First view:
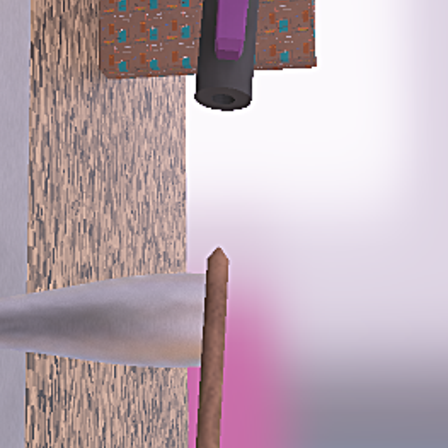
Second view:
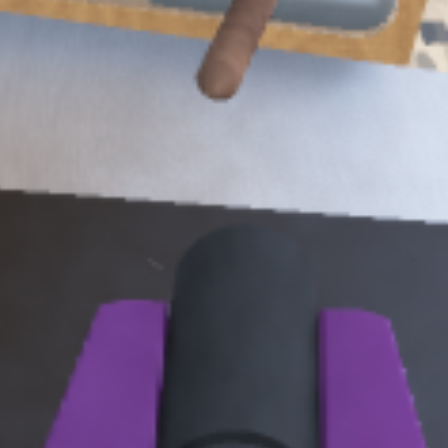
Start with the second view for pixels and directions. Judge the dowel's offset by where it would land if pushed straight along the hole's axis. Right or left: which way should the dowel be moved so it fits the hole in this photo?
right

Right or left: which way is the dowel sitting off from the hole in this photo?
left

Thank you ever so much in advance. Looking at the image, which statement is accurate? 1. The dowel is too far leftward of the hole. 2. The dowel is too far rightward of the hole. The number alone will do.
1

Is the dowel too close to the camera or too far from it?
Too close

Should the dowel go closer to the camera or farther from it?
Farther

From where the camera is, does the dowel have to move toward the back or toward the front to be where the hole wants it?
back

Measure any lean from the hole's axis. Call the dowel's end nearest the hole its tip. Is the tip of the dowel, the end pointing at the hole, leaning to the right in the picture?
No

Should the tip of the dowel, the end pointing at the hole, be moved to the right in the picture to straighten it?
Yes
